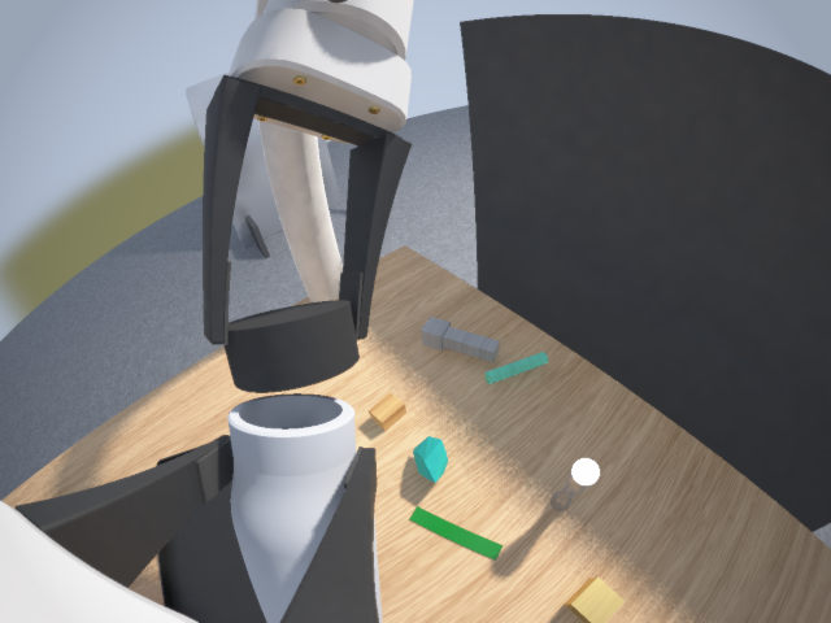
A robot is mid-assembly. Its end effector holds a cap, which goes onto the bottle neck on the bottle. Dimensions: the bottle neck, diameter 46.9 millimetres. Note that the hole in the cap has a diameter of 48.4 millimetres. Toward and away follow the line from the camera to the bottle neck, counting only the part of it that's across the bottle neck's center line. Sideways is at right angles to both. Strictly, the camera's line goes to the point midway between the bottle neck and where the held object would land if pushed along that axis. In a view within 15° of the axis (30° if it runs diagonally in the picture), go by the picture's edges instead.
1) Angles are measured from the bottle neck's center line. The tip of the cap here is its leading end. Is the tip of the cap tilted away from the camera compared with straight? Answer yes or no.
yes
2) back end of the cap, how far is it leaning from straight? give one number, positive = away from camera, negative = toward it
-4°
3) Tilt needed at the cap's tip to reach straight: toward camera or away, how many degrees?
Toward, 4°
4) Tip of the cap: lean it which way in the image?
Left
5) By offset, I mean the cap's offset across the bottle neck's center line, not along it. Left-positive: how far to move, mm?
3.3 mm
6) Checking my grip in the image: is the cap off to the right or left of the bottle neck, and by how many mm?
Right, 3.3 mm
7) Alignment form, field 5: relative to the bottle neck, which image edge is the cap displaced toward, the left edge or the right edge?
Right edge
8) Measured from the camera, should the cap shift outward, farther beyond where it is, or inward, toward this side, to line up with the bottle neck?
Inward
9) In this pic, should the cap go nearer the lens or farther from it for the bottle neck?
Nearer
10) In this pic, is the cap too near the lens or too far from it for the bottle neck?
Too far
